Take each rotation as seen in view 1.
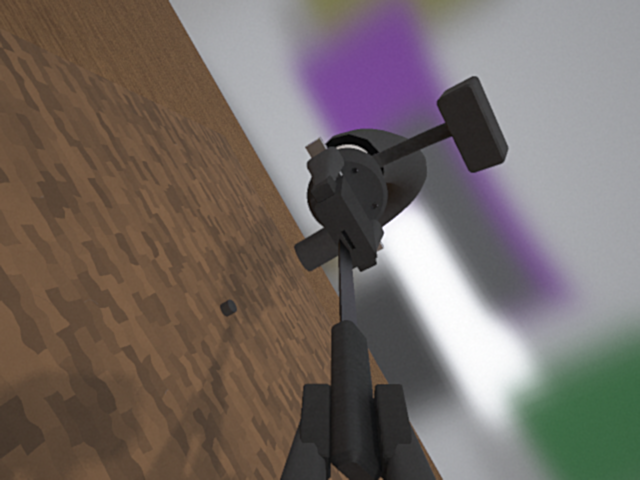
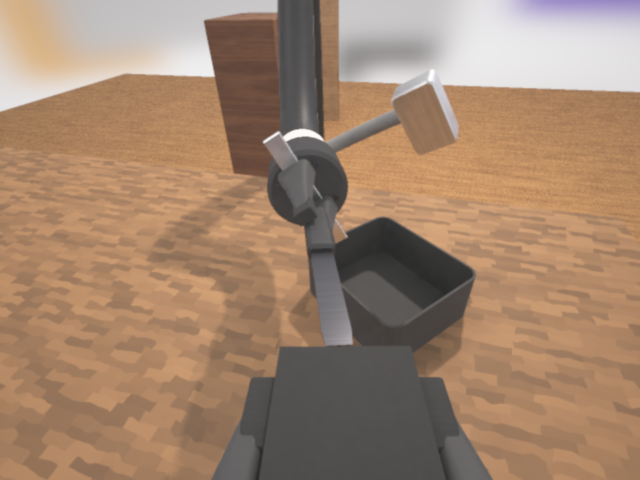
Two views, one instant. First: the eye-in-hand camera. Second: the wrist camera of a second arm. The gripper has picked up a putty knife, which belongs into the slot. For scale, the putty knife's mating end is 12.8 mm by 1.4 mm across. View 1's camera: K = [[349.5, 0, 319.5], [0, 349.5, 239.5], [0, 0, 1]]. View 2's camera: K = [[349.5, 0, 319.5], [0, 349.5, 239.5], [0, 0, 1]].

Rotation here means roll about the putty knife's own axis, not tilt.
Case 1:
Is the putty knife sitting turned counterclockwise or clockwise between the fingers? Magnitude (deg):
32° counterclockwise
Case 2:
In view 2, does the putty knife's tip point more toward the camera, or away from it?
Toward
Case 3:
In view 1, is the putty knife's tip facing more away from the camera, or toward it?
Away
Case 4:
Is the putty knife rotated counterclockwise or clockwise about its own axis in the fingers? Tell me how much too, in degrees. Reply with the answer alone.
32° counterclockwise
